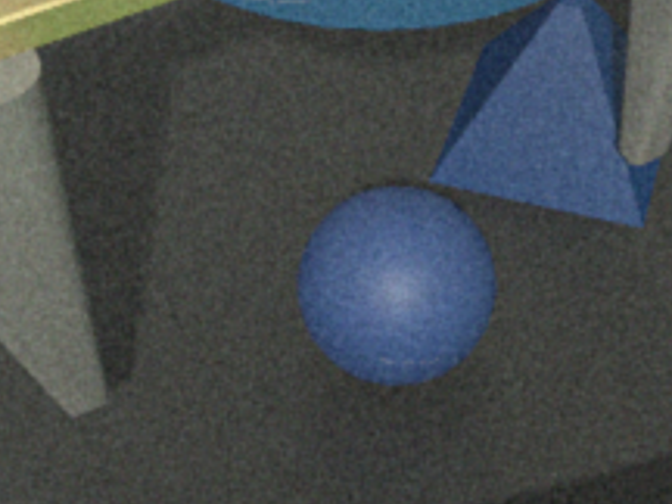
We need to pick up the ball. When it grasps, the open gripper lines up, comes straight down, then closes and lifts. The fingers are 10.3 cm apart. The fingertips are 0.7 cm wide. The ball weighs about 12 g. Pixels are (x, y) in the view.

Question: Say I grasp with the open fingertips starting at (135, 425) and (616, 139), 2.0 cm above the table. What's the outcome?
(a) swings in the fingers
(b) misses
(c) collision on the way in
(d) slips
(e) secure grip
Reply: e
